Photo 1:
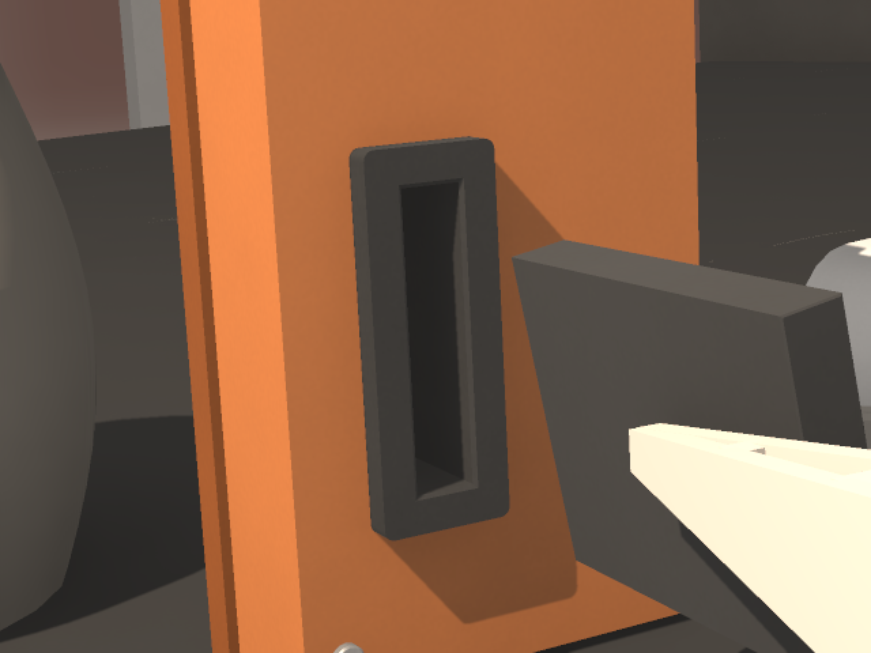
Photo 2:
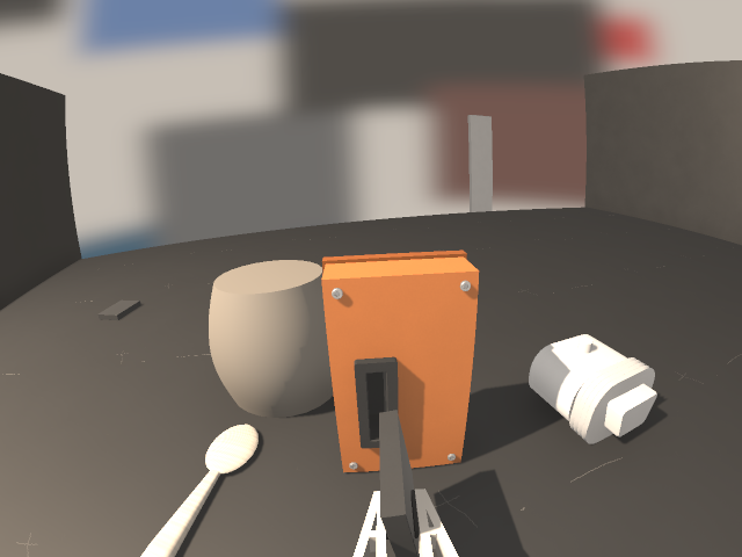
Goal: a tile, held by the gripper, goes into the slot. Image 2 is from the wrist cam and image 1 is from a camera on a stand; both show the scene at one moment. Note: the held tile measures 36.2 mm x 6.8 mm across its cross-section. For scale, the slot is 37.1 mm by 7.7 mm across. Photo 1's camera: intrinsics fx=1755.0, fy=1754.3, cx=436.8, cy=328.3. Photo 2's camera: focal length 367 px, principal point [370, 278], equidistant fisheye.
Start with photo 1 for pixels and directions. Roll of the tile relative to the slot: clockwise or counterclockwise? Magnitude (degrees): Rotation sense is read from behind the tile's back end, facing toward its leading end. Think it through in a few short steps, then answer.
Across its leading end, its midline runs from [537, 248] to [599, 549]
Matched to the slot, that would run from [561, 242] to [576, 556]
So it's rolled about 10° counterclockwise
So: counterclockwise, 10°
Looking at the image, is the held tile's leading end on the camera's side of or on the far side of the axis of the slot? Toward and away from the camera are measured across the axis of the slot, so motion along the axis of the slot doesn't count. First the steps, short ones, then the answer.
Photo 1: leading end at [569, 402], slot at [439, 340]
Photo 2: leading end at [396, 445], slot at [377, 409]
Let g be the gap along the axis, d the offset away from photo 1's camera, and s the offset downward in photo 1
s ≈ 1.9 mm
In photo 1 it looks 15.9 mm out along the axis: 0.51 g + 0.86 d - 0.01 s = 15.9
In photo 2 it looks 6.0 mm across the axis (right is positive): 0.89 d - 0.46 s = 6.0
Solving: g = 18.2 mm, d = 7.7 mm
So: far side
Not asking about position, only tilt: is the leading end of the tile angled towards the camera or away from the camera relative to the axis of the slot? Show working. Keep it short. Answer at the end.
Leading end at [569, 402]
10 mm back along its center line: [616, 418]
If it were straight, that would be at [620, 420]
The difference has a component of 4.2 px towards the camera
At about 7.51 px/mm, that's 4.2 / 7.51 = 0.6 mm
Its back end leans asin(0.6 / 10) = 3° that way, so its leading end points away from the camera
So: away
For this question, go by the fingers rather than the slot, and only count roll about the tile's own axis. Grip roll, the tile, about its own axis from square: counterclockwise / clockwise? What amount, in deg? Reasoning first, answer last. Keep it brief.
Across its leading end, its midline runs from [537, 248] to [599, 549]
Square in the fingers, that would run from [561, 242] to [576, 556]
So it's rolled about 10° counterclockwise
So: counterclockwise, 10°
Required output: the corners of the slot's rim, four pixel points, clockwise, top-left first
[402, 189], [460, 182], [474, 484], [419, 496]
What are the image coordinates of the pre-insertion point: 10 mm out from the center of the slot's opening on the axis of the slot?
[482, 354]
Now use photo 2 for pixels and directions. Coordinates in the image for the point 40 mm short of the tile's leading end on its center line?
[402, 527]
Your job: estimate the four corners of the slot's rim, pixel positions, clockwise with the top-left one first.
[366, 373], [385, 372], [387, 439], [370, 440]
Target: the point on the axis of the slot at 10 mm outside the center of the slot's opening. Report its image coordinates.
[379, 424]
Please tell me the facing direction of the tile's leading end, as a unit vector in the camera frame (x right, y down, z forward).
[0.01, -0.29, 0.96]
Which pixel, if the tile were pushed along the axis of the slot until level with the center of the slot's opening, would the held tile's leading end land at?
[392, 416]
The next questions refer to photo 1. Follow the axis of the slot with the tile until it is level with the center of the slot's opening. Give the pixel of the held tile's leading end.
[486, 373]
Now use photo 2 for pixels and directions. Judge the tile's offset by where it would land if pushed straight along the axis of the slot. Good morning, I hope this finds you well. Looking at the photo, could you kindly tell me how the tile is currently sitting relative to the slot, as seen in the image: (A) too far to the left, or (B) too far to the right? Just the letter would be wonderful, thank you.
B
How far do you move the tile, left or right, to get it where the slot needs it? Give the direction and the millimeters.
5.8 mm left
